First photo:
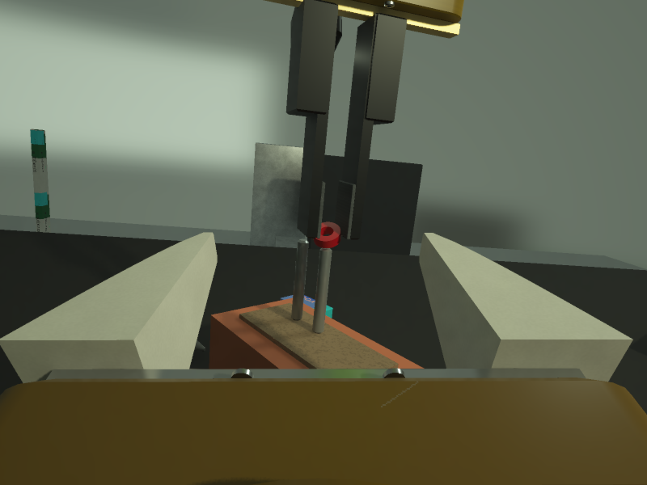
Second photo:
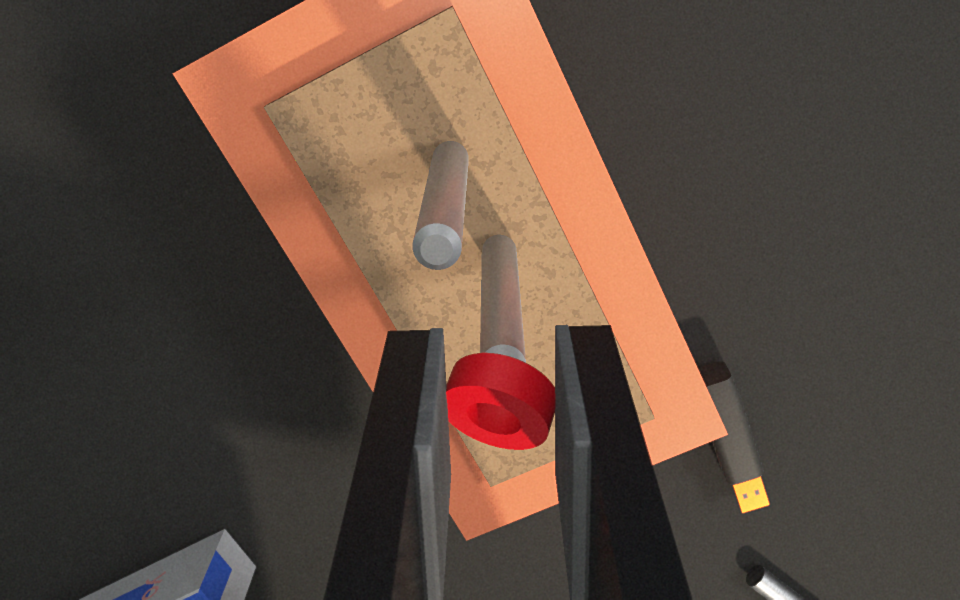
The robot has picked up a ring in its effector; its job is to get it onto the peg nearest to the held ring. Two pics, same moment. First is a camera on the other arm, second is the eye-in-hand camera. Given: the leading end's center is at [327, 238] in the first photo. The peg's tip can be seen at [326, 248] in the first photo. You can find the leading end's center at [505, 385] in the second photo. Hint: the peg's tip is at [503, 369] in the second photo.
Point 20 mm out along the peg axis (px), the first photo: [329, 213]
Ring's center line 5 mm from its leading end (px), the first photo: [326, 232]
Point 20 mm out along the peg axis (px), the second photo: [505, 441]
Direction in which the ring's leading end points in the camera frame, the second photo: [0.30, -0.76, 0.58]
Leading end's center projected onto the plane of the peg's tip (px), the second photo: [504, 367]
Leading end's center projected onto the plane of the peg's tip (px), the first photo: [326, 247]
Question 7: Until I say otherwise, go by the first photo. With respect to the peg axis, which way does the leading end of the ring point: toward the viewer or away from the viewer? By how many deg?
Away, 32 degrees
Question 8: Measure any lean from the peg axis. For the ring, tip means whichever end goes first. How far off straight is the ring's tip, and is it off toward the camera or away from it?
32°, away from the camera
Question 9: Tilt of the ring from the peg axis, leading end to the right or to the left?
Right
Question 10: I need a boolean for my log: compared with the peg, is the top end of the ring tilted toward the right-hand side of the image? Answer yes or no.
no
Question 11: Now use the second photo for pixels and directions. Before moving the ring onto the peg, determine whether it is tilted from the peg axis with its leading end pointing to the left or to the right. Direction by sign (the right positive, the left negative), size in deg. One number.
18
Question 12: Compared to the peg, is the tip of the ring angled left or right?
Right.
